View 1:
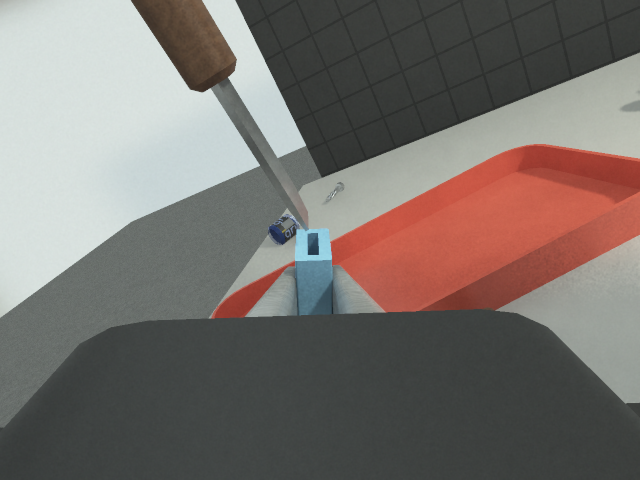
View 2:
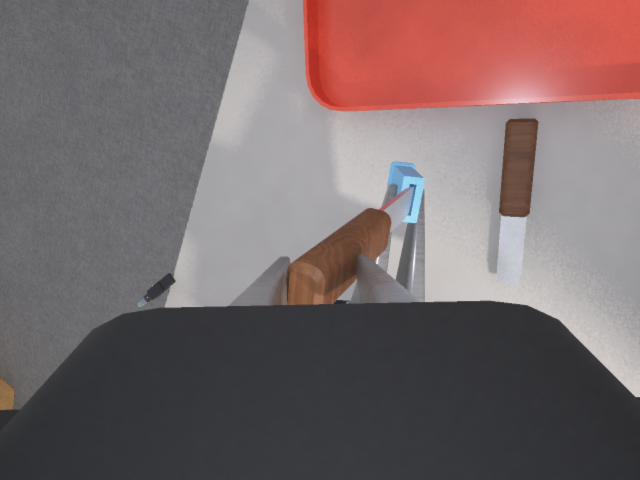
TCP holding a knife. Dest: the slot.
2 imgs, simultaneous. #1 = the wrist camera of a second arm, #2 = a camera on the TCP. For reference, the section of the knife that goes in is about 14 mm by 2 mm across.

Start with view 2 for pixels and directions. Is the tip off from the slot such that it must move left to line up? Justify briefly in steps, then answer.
Tip at x=410, y=199, slot at x=410, y=200
Gap along the axis ≈ 6.2 mm
Pushed straight in, it lands at x=407, y=196
Its miss has a component of 2.8 px left
Scale that way ≈ 2.14 px/mm
Offset = 2.8 / 2.14 = 1.3 mm
Final answer: no
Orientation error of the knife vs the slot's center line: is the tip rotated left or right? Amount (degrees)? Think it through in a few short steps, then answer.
Tip at x=410, y=199
50 mm back along its center line: x=369, y=234
If it were straight, that would be at x=438, y=237
The difference has a component of 66.1 px left
At about 2.84 px/mm, that's 66.1 / 2.84 = 23.3 mm
Its back end leans asin(23.3 / 50) = 28° that way, so its tip points right
Final answer: 28° right
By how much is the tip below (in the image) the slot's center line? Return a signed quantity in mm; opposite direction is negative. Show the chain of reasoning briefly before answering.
Tip at x=410, y=199, slot at x=410, y=200
Gap along the axis ≈ 6.2 mm
Pushed straight in, it lands at x=407, y=196
Its miss has a component of 4.0 px toward the top of the picture
Scale that way ≈ 2.08 px/mm
Offset = 4.0 / 2.08 = 1.9 mm
Final answer: -1.9
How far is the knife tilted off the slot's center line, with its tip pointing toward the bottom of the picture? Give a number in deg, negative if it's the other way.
-1
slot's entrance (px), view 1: x=312, y=243
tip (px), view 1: x=306, y=221
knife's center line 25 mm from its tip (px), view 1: x=259, y=146
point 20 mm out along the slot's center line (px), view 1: x=310, y=175
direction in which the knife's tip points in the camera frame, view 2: [0.46, -0.33, 0.82]
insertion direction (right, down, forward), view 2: [0.00, -0.35, 0.94]
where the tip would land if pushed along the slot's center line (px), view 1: x=307, y=241
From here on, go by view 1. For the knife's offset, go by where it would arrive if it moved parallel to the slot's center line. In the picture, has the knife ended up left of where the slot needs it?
Yes
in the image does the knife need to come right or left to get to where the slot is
right
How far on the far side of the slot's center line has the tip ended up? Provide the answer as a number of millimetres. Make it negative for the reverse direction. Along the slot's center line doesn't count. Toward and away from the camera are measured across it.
1.8
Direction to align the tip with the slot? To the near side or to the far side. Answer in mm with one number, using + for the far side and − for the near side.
-1.8
